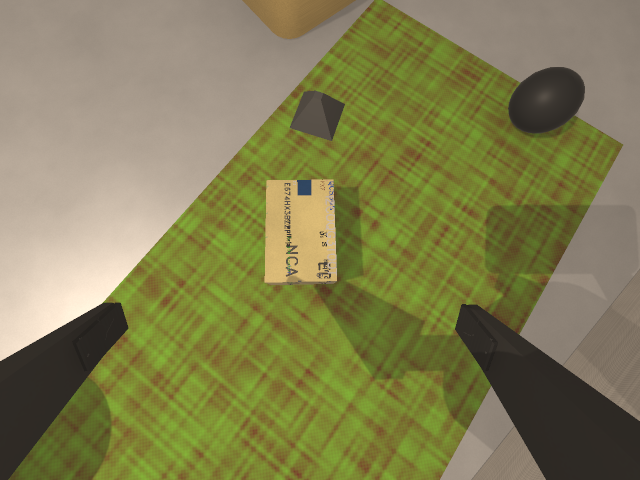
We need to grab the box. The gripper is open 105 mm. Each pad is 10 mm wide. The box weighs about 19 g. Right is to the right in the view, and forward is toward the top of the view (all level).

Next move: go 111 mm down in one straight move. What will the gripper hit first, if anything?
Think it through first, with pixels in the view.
Path of the gripper's tip: (293, 315) to (304, 306)
Height above the table: 98 mm to -13 mm
After 96 mm, a finger hits the table at (384, 313).
Answer: The table
